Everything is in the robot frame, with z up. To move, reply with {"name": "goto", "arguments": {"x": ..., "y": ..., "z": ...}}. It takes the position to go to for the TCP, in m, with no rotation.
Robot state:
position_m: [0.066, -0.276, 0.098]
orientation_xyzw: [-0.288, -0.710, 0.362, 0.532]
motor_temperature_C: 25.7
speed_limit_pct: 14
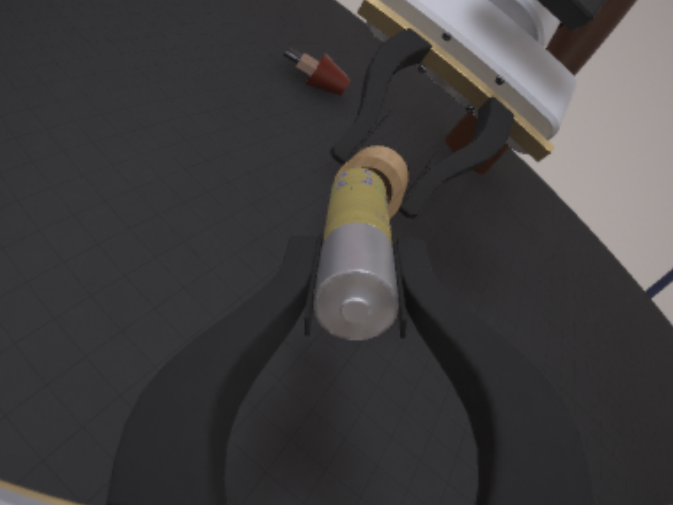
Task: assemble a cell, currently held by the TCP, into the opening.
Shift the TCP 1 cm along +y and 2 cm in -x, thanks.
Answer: {"name": "goto", "arguments": {"x": 0.046, "y": -0.266, "z": 0.098}}
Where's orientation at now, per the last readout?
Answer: [-0.288, -0.710, 0.362, 0.532]
